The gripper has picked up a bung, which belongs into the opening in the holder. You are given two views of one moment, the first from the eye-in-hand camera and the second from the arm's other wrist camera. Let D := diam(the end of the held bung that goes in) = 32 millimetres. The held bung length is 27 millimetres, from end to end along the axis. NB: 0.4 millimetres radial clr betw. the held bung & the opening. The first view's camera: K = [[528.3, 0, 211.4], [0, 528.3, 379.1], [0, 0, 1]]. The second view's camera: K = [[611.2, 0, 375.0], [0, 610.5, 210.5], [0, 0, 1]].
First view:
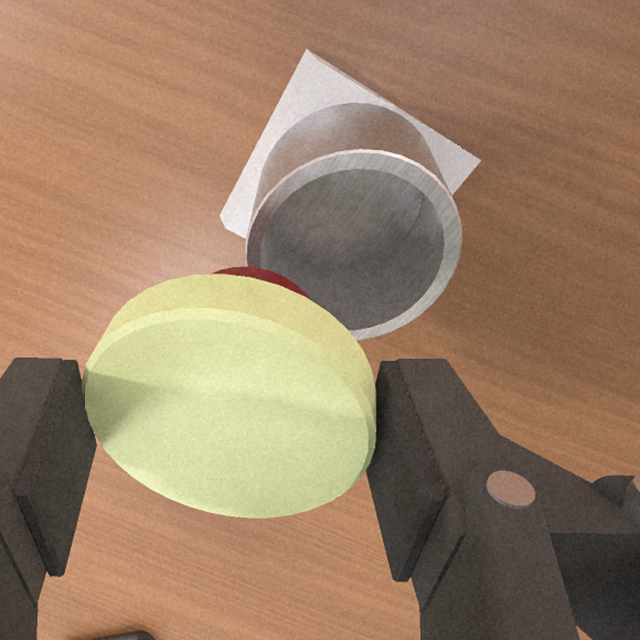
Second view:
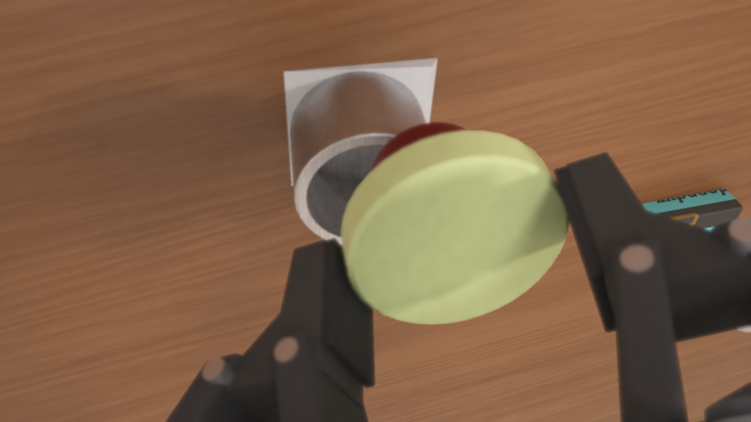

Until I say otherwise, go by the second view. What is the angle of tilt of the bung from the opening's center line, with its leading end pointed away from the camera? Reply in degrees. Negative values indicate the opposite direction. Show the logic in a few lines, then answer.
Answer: If it were straight, the bung would be seen about 42° from end-on
It's seen about 40° from end-on
Its back end leans 42 - 40 = 2° closer to the camera, so its leading end points farther from the camera
Answer: 2

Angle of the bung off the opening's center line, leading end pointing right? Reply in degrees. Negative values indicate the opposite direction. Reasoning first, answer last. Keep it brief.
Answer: Leading end at (427, 171)
20 mm back along its center line: (451, 230)
If it were straight, that would be at (446, 234)
The difference has a component of 5.8 px right
At about 4.93 px/mm, that's 5.8 / 4.93 = 1.2 mm
Its back end leans asin(1.2 / 20) = 3° that way, so its leading end points left
Answer: -3

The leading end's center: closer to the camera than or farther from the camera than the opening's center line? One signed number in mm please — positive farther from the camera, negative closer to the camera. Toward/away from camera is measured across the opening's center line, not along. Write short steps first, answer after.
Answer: The second view: leading end at (427, 171), opening at (370, 195)
The first view: leading end at (249, 328), opening at (348, 258)
Let g be the gap along the axis, d the offset away from the second view's camera, and s the offset to the right in the second view
s ≈ 14.7 mm
In the second view it looks -2.9 mm out along the axis: 0.68 g + 0.73 d - 0.05 s = -2.9
In the first view it looks 10.2 mm out along the axis: 0.48 g - 0.8 d - 0.37 s = 10.2
Solving: g = 10.8 mm, d = -13.1 mm
Answer: -13.1

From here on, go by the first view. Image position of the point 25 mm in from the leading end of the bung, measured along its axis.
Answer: (222, 427)

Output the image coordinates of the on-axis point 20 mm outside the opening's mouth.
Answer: (354, 320)

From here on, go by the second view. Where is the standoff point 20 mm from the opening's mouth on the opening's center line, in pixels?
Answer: (381, 253)

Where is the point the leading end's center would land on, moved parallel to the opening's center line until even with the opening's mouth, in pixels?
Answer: (418, 142)

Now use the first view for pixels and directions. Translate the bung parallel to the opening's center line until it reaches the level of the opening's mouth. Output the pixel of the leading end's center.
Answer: (254, 297)

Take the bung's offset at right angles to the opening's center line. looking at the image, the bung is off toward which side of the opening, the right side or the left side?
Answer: the left side

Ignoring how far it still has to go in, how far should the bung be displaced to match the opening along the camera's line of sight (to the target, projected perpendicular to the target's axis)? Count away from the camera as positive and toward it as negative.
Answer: -8.9 mm

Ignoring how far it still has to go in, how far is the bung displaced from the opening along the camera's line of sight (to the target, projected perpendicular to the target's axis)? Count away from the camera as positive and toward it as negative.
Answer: +8.9 mm
